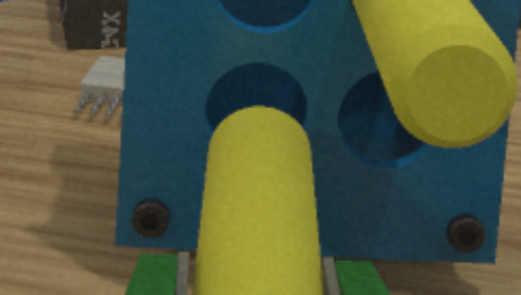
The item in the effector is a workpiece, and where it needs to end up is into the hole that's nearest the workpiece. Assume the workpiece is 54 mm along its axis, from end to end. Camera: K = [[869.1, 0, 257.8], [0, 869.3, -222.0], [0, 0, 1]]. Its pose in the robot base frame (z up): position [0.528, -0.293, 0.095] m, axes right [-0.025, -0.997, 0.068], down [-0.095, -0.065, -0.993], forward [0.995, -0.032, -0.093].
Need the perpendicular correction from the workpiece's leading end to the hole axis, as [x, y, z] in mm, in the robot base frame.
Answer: [0.0, 0.4, 2.2]
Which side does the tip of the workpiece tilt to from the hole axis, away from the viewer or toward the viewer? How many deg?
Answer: toward, 3°
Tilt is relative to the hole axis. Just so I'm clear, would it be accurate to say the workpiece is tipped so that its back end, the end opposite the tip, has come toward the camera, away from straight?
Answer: No
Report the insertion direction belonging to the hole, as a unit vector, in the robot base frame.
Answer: [1.00, 0.00, 0.00]
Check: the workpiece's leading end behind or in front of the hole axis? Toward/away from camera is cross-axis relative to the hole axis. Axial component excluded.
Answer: behind
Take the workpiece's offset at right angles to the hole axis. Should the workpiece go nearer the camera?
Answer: Yes
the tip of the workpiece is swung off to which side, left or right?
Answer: right
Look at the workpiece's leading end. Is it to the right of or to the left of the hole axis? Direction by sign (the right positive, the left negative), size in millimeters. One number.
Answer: 0.2
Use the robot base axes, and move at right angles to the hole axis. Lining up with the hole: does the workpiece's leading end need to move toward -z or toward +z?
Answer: +z
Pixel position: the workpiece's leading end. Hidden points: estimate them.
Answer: [259, 147]
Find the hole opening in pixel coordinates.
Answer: [256, 112]
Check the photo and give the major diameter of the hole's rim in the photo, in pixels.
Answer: 103 px
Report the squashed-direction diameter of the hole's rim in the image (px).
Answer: 98 px
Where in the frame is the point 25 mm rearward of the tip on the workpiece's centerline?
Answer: [258, 264]
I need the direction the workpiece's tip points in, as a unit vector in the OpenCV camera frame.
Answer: [0.01, -0.14, 0.99]
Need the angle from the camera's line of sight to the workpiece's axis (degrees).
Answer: 31°
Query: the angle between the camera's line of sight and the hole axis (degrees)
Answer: 26°
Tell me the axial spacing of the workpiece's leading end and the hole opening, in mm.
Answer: 6.8 mm
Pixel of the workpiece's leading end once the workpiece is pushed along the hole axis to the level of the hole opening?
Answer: [258, 125]
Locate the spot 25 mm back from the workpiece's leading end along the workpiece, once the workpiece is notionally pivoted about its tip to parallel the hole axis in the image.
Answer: [265, 254]
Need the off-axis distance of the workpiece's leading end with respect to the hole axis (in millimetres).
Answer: 2.2 mm
